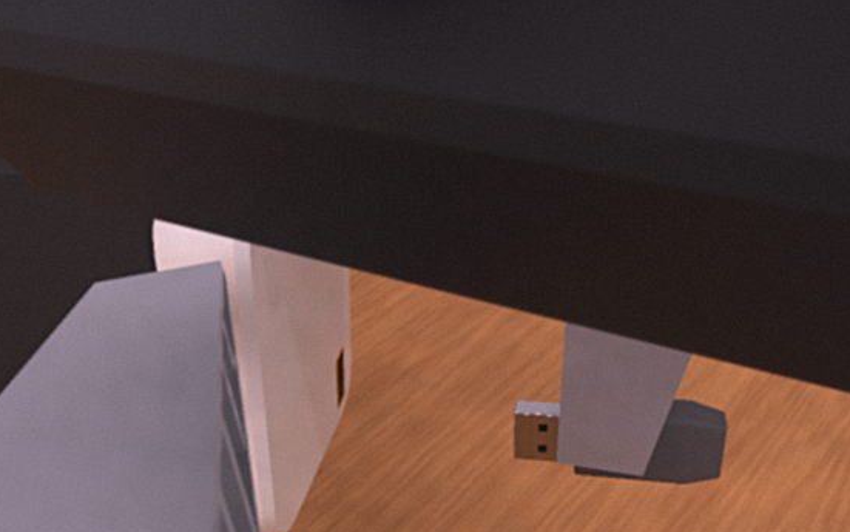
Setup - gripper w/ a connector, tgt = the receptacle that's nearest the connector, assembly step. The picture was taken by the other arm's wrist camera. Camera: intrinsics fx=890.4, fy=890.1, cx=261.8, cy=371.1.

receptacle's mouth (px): (340, 378)
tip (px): (514, 429)
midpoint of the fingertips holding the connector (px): (600, 446)
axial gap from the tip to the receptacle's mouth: 3.91 cm
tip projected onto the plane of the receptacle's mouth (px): (334, 402)
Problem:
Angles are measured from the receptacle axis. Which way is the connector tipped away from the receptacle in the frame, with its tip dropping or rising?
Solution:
dropping
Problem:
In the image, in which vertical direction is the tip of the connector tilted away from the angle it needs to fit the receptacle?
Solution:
Down
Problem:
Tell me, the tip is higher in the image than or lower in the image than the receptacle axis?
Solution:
lower
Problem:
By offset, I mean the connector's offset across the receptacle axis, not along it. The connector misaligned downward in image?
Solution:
Yes
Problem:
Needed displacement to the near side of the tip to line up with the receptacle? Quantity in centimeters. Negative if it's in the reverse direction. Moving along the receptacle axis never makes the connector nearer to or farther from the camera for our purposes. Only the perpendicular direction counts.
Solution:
-0.21
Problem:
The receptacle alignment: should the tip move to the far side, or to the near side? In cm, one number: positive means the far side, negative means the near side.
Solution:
0.21
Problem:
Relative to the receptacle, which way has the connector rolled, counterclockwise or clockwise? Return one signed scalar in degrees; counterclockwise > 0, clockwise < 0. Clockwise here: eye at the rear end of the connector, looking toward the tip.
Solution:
-2
